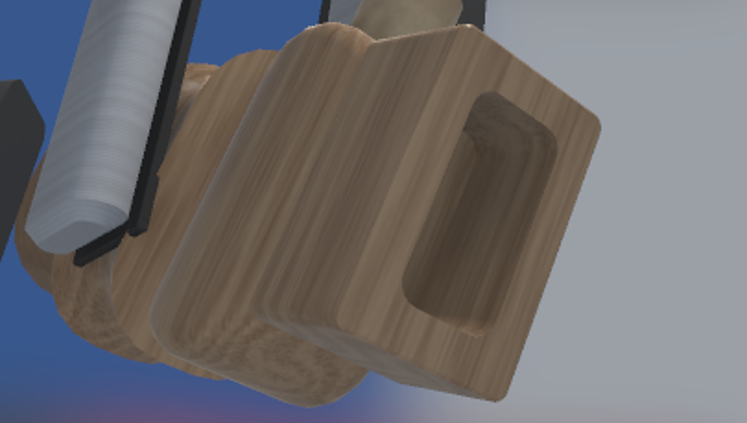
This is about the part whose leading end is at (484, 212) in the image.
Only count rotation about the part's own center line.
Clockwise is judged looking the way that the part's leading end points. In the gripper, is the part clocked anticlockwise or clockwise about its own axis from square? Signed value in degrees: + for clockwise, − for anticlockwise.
-7
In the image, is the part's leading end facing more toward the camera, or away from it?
toward
